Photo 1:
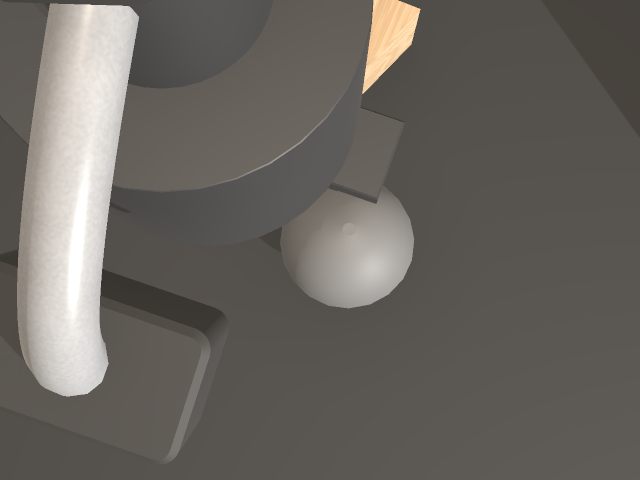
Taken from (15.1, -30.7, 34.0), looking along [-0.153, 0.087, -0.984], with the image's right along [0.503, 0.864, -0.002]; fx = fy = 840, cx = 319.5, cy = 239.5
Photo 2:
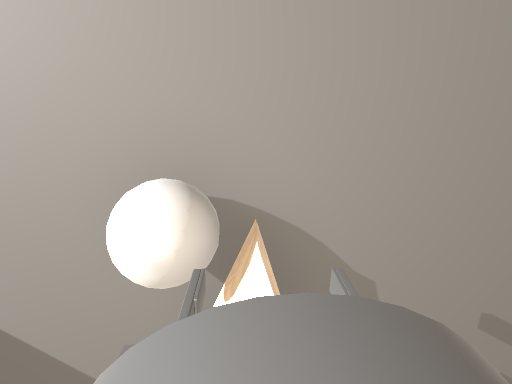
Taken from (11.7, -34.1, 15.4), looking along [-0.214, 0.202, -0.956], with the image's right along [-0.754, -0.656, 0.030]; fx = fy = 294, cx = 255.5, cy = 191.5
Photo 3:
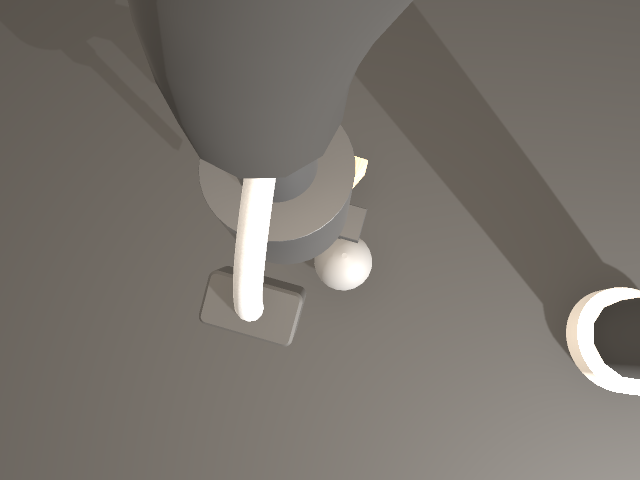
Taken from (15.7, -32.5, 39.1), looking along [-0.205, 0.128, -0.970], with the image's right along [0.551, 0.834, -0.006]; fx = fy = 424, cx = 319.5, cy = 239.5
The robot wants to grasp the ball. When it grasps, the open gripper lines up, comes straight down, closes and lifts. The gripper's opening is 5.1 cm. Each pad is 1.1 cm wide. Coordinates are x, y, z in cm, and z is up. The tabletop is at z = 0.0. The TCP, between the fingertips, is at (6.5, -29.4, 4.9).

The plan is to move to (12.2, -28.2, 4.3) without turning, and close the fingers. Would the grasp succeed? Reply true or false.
false

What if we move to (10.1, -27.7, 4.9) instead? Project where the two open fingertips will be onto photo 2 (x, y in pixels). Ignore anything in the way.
(107, 256) and (238, 256)
